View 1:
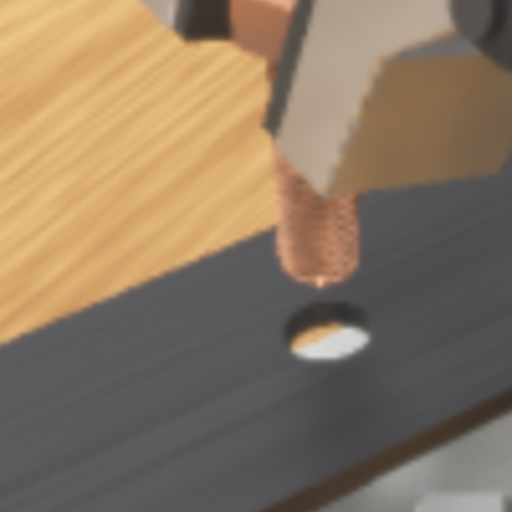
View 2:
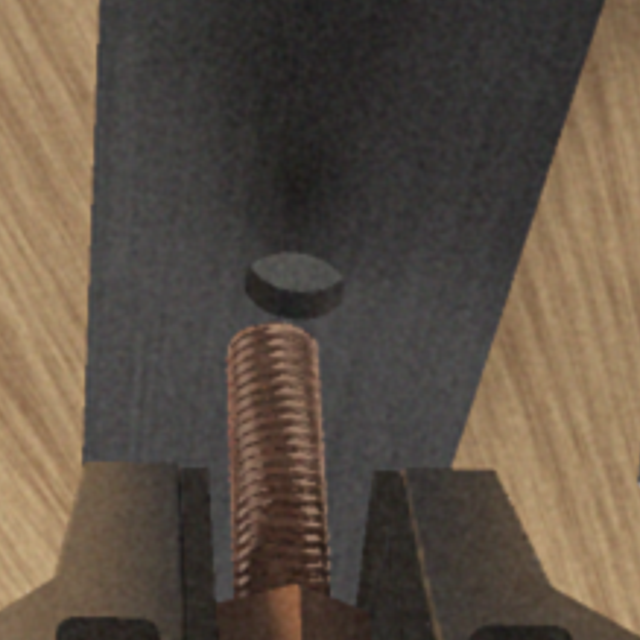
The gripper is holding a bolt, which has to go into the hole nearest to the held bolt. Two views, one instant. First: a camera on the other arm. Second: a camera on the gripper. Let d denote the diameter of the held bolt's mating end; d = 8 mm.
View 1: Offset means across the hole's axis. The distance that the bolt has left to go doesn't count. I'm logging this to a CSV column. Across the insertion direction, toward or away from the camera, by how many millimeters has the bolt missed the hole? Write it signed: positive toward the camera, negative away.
-1.4
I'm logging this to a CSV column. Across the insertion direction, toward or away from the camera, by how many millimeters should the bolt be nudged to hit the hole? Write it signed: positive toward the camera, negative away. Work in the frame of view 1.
1.4
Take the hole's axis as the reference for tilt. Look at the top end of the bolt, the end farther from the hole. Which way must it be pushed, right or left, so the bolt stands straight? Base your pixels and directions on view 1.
Left
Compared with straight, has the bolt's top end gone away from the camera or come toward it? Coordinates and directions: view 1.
Toward
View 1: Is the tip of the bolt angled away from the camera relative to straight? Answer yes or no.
yes
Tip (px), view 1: [319, 258]
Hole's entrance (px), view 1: [327, 329]
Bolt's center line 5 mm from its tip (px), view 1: [318, 220]
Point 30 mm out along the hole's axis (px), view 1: [290, 70]
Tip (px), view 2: [271, 348]
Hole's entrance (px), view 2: [294, 287]
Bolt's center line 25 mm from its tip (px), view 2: [282, 596]
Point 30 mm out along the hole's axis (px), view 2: [252, 569]
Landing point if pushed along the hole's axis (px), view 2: [282, 278]
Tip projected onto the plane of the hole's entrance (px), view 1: [328, 320]
